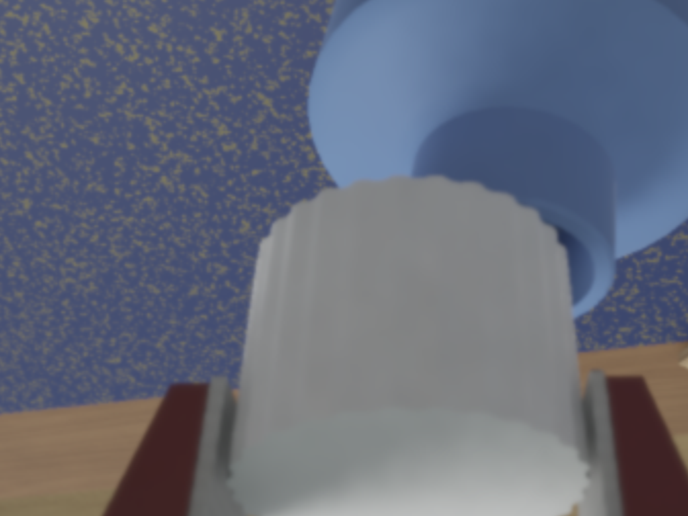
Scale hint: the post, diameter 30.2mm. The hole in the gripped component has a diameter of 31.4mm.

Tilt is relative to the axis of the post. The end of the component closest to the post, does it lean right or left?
It leans left.
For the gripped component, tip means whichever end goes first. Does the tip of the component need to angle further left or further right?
Further right
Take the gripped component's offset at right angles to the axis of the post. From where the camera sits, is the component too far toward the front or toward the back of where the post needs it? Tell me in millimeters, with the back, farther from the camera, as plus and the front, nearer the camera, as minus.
-10.3 mm
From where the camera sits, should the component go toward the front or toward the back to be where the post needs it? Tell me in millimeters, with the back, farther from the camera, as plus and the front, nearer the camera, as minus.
+10.3 mm
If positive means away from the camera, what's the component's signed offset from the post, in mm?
-10.3 mm
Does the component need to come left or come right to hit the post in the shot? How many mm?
Right, 11.4 mm
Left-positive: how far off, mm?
11.4 mm
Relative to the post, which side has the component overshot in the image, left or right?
Left
